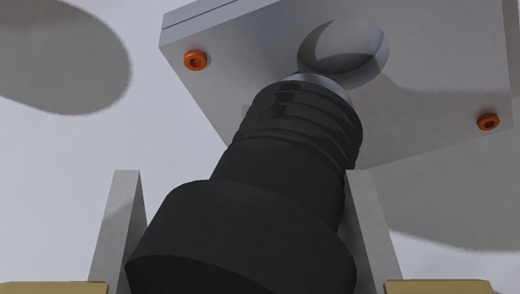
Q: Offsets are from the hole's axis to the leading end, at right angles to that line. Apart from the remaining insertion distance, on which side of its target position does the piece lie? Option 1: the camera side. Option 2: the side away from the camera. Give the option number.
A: 2
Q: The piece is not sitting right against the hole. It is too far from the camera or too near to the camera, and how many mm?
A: Too far from the camera, by 6 mm.
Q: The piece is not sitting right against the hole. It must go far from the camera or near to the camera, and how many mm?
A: Near to the camera, by 6 mm.
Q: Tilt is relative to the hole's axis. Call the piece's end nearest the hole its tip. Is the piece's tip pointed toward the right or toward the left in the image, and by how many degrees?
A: Toward the right, 21.1°
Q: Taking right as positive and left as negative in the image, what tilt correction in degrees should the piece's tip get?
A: -21.1°
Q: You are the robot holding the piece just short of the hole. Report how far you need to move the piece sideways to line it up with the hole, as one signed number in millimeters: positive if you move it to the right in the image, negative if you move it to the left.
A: +8 mm
